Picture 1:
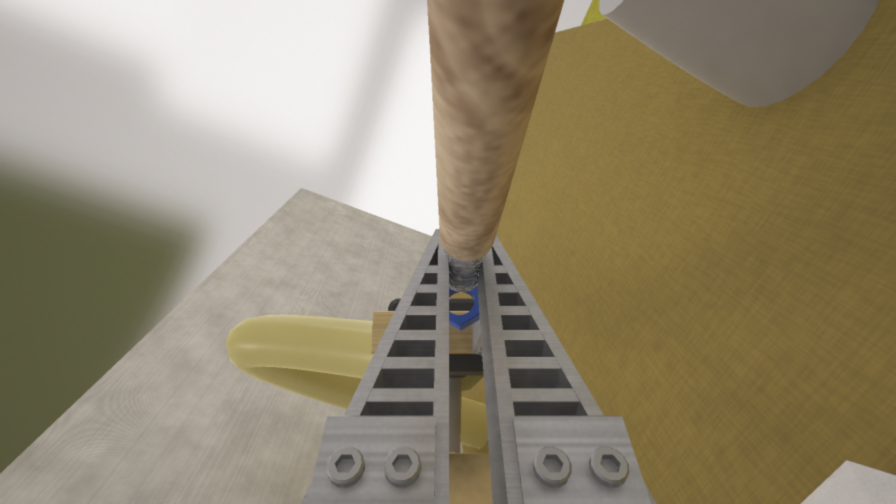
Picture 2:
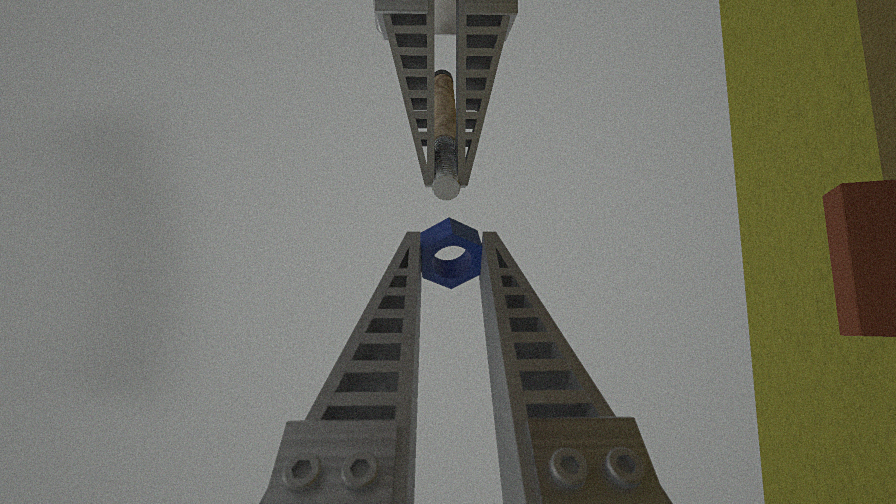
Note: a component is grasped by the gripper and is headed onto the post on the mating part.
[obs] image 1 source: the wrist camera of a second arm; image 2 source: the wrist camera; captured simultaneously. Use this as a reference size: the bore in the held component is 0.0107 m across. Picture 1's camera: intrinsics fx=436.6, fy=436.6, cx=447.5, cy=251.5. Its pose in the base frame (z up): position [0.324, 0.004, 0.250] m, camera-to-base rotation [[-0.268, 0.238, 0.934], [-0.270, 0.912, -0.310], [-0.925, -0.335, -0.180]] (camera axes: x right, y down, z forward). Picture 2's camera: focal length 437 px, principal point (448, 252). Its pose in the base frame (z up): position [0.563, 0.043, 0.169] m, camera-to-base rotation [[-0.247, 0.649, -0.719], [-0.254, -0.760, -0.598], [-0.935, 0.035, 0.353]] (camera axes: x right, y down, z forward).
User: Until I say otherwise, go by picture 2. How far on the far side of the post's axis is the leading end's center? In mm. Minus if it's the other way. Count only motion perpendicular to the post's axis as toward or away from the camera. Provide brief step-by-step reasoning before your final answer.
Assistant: Picture 2: leading end at (448, 244), post at (446, 188)
Picture 1: leading end at (459, 300), post at (462, 276)
Let g be the gap along the axis, d the offset away from picture 2's camera, and s the offset to the right in picture 2
s ≈ 0.0 mm
In picture 2 it looks 15.7 mm out along the axis: 0.49 g + 0.87 d = 15.7
In picture 1 it looks 8.5 mm out along the axis: 0.27 g - 0.96 d - 0.07 s = 8.5
Solving: g = 31.9 mm, d = 0.1 mm
Answer: 0.1
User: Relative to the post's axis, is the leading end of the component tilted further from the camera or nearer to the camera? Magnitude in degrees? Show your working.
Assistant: If it were straight, the component would be seen about 37° from end-on
It's seen about 35° from end-on
Its rear end leans 37 - 35 = 2° nearer to the camera, so its leading end points further from the camera
Answer: Further, 2°
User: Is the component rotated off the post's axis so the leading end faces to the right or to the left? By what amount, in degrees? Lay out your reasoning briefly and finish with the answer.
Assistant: Leading end at (448, 244)
10 mm back along its center line: (452, 266)
If it were straight, that would be at (449, 267)
The difference has a component of 3.4 px to the right
At about 3.79 px/mm, that's 3.4 / 3.79 = 0.9 mm
Its rear end leans asin(0.9 / 10) = 5° that way, so its leading end points to the left
Answer: Left, 5°
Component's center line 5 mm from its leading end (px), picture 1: (460, 303)
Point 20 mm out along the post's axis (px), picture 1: (460, 292)
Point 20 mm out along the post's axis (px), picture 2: (447, 221)
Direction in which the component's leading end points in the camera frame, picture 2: [-0.11, -0.57, 0.81]
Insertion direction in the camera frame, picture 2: [-0.02, -0.61, 0.79]
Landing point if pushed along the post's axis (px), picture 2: (446, 188)
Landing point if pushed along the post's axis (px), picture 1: (462, 276)
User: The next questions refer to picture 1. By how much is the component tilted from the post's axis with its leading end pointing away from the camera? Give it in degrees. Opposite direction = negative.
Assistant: 2
